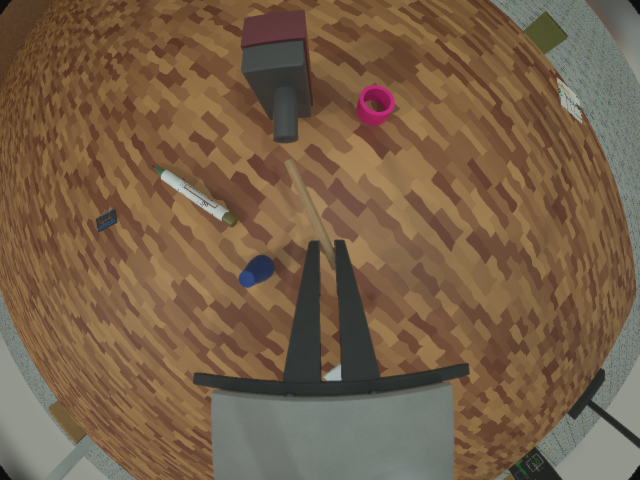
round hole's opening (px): (285, 139)
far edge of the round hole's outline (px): (285, 141)
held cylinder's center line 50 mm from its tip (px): (326, 245)
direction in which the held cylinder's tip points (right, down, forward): [-0.41, -0.91, -0.06]
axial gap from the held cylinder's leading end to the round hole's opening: 12 mm
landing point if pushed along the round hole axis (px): (287, 139)
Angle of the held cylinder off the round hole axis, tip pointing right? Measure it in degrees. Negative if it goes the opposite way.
-21
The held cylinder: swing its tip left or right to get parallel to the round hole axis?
right
